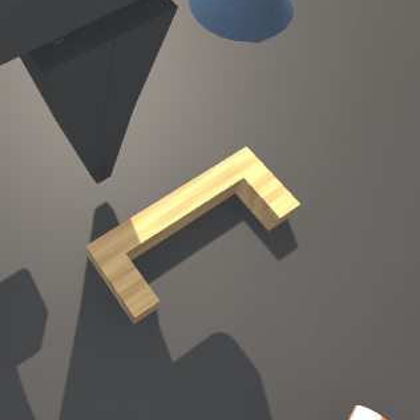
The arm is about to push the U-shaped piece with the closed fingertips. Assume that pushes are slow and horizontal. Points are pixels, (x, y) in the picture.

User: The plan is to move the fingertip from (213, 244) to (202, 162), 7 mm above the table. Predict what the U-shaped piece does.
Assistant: It slides, and turns counterclockwise by about 20° (seen from above).
